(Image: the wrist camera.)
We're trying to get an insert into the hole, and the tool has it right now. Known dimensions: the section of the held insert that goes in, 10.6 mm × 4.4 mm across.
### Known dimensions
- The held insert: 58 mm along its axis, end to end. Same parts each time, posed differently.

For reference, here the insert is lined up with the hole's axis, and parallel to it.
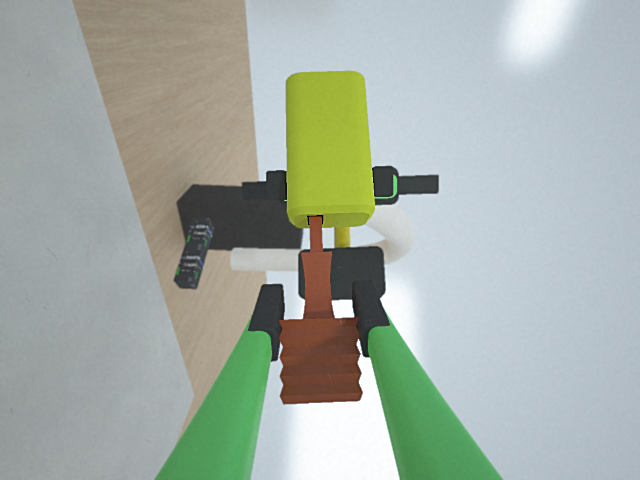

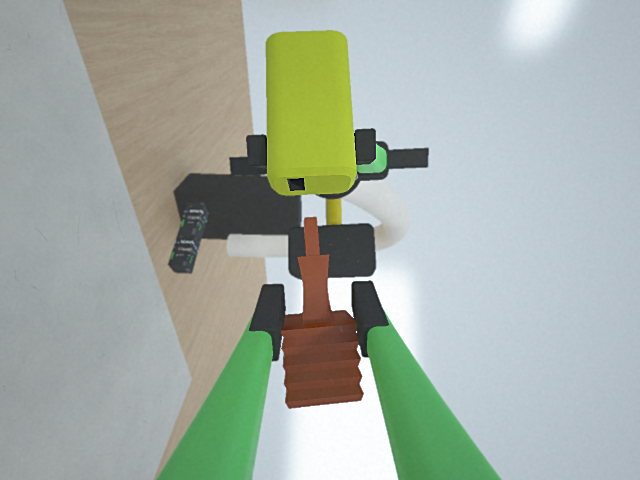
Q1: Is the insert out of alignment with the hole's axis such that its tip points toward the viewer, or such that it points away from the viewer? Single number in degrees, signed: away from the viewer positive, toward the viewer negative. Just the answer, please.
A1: -8

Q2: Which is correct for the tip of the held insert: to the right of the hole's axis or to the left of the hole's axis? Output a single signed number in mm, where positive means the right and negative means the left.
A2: +4.3

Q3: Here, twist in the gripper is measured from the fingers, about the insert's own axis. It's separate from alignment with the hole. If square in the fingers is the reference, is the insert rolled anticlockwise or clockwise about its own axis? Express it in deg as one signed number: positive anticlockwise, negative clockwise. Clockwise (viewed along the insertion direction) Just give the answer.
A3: -3

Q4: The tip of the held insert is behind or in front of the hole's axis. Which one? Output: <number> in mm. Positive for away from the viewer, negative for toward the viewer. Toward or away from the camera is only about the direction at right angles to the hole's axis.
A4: -0.5

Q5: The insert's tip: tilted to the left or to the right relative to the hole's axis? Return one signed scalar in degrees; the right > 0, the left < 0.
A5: -2

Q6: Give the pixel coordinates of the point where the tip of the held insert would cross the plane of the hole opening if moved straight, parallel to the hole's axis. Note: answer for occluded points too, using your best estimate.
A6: (308, 183)

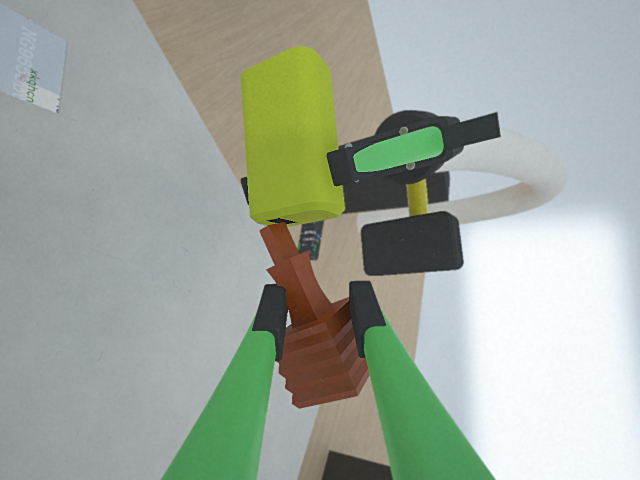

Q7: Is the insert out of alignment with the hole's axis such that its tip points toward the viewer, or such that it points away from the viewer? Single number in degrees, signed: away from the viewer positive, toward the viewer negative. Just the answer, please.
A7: -1

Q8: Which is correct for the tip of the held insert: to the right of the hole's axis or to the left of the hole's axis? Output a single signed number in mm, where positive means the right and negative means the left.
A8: -3.5

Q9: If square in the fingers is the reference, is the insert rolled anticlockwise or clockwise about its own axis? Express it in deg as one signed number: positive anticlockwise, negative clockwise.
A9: +28

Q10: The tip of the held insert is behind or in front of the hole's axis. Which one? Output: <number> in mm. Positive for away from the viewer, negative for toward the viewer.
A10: -2.4

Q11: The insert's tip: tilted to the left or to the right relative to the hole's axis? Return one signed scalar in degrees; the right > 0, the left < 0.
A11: -20

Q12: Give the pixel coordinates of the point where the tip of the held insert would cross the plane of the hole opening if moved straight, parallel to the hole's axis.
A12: (271, 220)

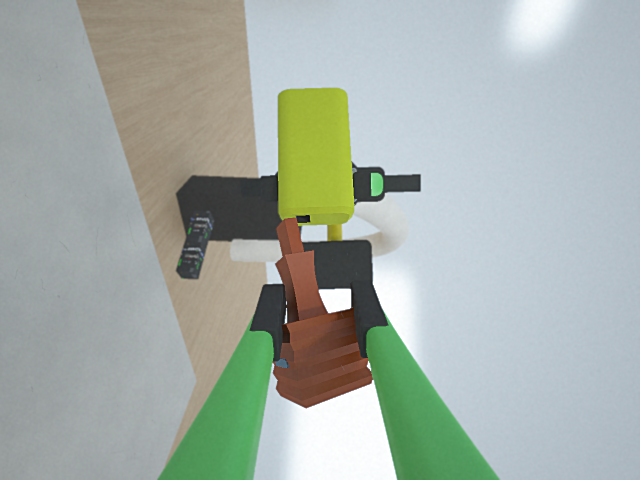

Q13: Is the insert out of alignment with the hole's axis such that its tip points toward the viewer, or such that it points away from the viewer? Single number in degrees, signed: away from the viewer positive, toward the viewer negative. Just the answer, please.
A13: +2

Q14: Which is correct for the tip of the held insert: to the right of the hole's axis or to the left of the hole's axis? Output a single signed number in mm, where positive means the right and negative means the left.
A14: -6.7

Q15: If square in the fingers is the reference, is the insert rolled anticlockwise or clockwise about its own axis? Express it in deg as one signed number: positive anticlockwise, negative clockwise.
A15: -23

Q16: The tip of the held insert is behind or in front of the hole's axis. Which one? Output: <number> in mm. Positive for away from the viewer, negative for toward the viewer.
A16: -17.6

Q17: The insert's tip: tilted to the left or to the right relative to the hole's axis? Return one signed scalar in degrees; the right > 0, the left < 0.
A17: -11

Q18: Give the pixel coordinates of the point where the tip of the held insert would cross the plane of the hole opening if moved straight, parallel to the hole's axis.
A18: (285, 206)

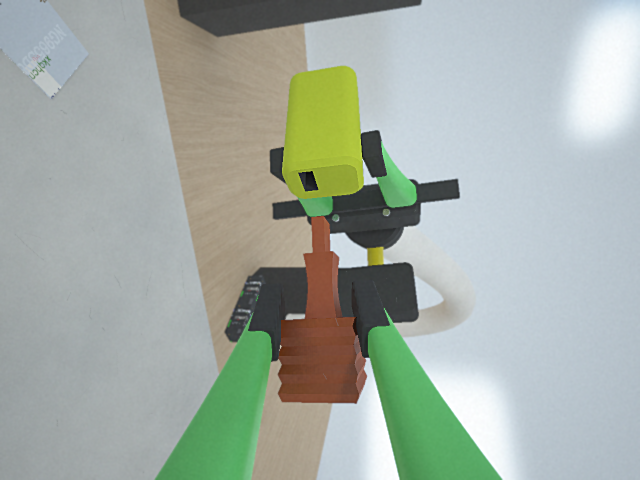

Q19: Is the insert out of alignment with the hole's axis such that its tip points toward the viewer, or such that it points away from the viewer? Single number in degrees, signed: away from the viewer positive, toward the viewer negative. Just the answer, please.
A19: -15

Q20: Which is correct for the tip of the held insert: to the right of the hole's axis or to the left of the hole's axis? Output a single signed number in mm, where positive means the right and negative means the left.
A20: +4.9

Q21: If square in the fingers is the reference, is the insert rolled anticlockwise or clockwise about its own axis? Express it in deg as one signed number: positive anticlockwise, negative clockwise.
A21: +13

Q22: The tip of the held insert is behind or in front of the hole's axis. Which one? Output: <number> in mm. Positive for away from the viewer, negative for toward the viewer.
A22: -1.5

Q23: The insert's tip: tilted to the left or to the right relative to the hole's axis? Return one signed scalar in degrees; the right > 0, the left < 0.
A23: -3

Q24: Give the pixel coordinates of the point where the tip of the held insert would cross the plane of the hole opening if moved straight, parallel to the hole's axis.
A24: (321, 179)

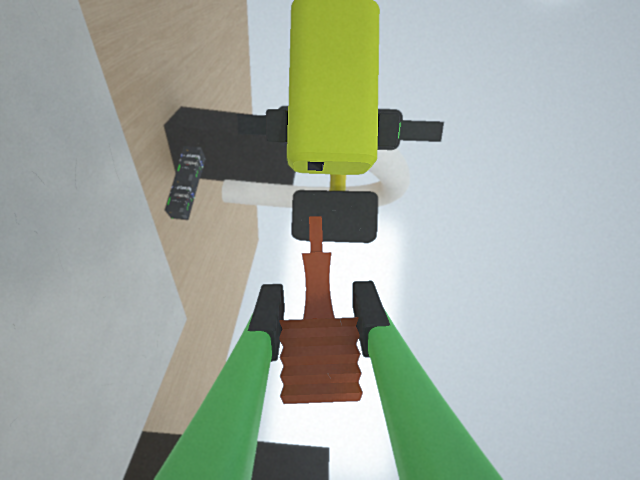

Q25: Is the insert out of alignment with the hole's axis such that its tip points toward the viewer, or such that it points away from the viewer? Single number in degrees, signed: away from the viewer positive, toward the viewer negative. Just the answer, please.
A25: +11

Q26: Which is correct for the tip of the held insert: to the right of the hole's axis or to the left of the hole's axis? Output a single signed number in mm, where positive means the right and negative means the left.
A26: +0.5

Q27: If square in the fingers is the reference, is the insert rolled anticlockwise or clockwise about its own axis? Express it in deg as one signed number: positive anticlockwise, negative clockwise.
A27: 0

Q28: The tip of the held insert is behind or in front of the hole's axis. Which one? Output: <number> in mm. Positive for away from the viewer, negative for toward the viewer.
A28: +3.2

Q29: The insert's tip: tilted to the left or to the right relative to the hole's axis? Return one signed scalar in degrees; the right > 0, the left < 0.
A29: -3

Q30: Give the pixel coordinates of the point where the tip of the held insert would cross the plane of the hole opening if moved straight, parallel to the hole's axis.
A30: (316, 168)

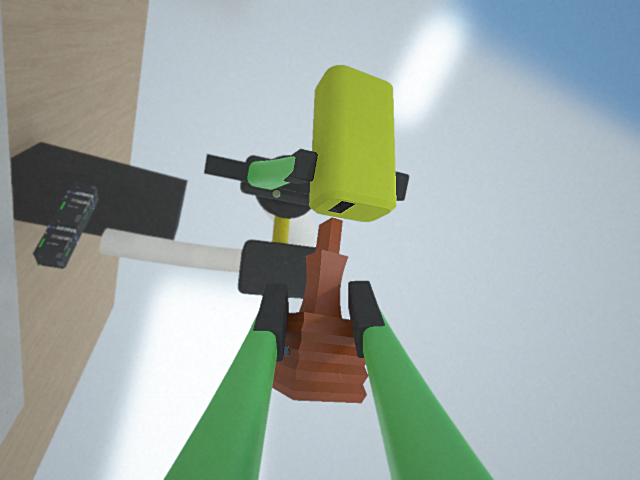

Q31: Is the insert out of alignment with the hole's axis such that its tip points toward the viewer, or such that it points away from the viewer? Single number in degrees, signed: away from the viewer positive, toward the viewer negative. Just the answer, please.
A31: +2

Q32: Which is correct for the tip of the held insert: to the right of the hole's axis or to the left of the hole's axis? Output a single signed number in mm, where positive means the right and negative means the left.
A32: -3.8

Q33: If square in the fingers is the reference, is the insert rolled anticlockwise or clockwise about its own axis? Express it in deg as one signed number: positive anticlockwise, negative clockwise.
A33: -27

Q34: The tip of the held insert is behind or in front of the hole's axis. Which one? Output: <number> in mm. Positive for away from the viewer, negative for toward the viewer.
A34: -1.1

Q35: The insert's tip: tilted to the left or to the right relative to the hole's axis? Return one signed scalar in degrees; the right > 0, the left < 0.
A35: +5

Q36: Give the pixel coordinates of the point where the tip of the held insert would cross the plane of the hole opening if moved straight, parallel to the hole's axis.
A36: (331, 206)

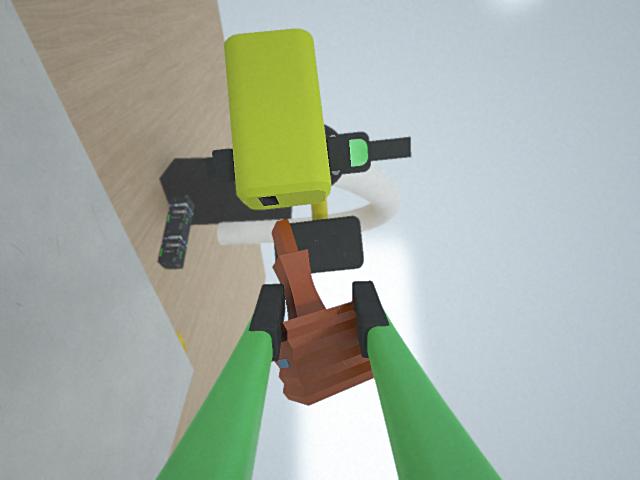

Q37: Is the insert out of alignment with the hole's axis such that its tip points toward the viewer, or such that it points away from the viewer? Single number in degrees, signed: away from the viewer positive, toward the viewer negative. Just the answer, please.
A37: +10

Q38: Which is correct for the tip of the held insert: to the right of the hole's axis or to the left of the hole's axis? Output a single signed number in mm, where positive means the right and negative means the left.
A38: +2.6

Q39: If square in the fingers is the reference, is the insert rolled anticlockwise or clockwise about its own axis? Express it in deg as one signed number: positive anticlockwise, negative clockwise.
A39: -19

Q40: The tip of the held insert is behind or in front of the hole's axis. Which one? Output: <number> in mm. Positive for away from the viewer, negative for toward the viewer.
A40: +9.6

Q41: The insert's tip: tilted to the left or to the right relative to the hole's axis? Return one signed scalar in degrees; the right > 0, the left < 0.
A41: -10

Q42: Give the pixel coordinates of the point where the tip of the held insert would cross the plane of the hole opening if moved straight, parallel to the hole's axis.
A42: (277, 207)
